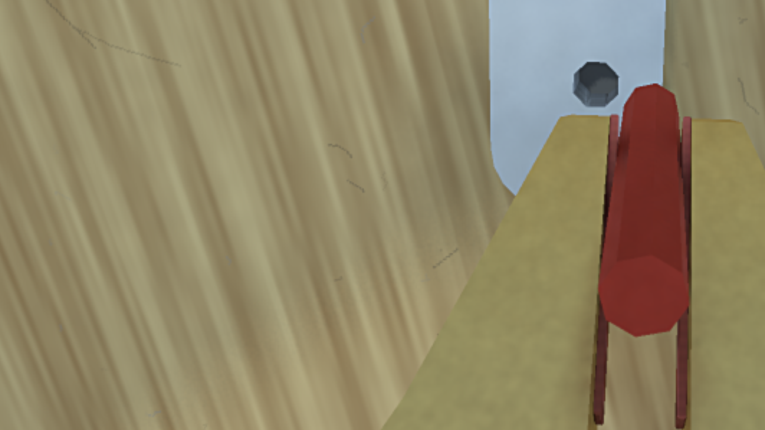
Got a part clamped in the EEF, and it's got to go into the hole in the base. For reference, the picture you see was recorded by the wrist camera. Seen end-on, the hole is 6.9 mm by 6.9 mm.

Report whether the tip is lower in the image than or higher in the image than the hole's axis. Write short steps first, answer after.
Tip at [651, 109], hole at [595, 84]
Gap along the axis ≈ 26.2 mm
Pushed straight in, it lands at [652, 77]
Its miss has a component of 7.7 px up in the image
Scale that way ≈ 6.54 px/mm
Offset = 7.7 / 6.54 = 1.2 mm
Final answer: higher

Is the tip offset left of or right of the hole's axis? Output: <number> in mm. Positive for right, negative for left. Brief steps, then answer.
Tip at [651, 109], hole at [595, 84]
Gap along the axis ≈ 26.2 mm
Pushed straight in, it lands at [652, 77]
Its miss has a component of 56.6 px right
Scale that way ≈ 6.56 px/mm
Offset = 56.6 / 6.56 = 8.6 mm
Final answer: 8.6

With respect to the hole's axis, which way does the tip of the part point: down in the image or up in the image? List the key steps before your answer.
Tip at [651, 109]
50 mm back along its center line: [644, 285]
If it were straight, that would be at [647, 233]
The difference has a component of 52.5 px down in the image
At about 12.31 px/mm, that's 52.5 / 12.31 = 4.3 mm
Its back end leans asin(4.3 / 50) = 5° that way, so its tip points up in the image
Final answer: up

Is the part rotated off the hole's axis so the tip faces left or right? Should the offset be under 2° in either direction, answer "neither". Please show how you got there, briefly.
Tip at [651, 109]
50 mm back along its center line: [644, 285]
If it were straight, that would be at [647, 233]
The difference has a component of 2.1 px left
At about 13.08 px/mm, that's 2.1 / 13.08 = 0.2 mm
Its back end leans asin(0.2 / 50) = 0° that way
Final answer: neither

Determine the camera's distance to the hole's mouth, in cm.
14.8 cm

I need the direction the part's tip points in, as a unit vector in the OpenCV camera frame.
[0.07, -0.37, 0.93]

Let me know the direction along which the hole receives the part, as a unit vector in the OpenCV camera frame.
[0.07, -0.29, 0.96]

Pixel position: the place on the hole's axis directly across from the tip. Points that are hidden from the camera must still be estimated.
[583, 118]
